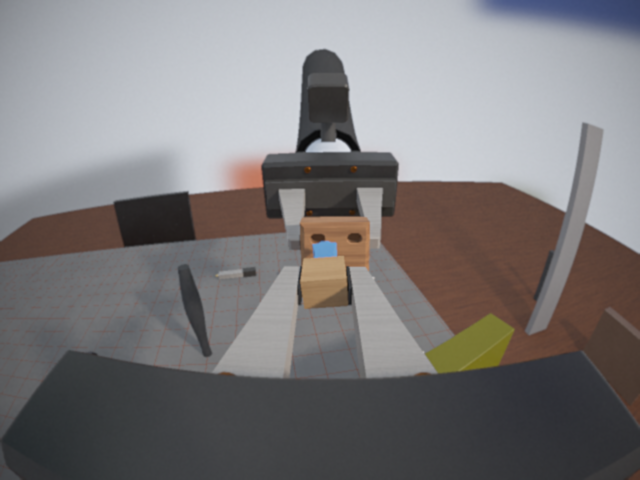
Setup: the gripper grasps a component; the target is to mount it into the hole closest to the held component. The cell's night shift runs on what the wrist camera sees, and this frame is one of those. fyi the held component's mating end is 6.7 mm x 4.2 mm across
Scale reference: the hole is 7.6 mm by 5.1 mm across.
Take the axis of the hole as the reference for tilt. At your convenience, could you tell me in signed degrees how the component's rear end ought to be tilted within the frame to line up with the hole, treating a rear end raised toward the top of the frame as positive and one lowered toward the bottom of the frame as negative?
+8°
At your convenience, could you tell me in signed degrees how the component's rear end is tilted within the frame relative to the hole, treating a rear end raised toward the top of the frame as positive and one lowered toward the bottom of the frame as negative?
-8°
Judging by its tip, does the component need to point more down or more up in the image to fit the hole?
down
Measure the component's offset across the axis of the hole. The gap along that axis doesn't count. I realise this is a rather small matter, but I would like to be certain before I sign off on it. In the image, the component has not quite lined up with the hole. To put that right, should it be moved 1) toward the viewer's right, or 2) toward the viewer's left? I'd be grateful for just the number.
2
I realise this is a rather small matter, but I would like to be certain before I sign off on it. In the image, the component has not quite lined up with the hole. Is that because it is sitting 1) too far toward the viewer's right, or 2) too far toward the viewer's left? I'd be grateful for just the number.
1
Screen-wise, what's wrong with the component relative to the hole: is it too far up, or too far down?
It's too far down on the screen.
